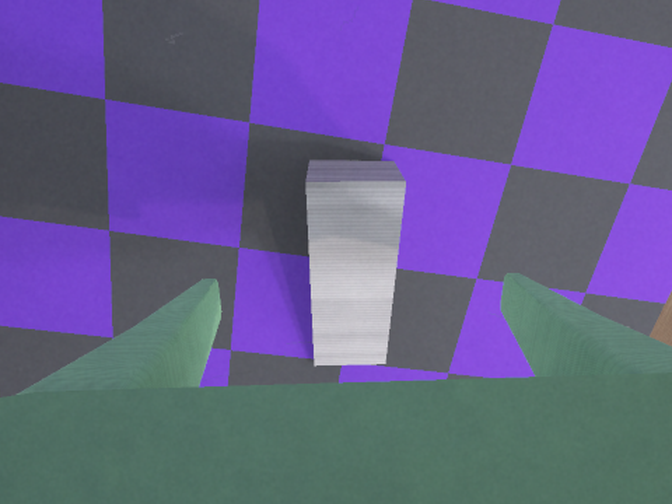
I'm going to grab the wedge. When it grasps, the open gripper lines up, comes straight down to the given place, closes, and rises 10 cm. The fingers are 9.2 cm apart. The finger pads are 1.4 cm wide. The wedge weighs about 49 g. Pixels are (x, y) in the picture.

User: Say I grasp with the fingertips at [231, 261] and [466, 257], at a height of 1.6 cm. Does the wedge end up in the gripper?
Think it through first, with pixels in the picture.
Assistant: Way in: clear.
The fingers overlap it by 0.7 cm from their tips.
Width at the pads: 3.2 cm
Once gripped, the pads press on it head-on.
Weight: about 49 g
Center of mass: [352, 252], 0.0 cm horizontally from the middle of where it's gripped
The pads can hold that.
Answer: Yes.
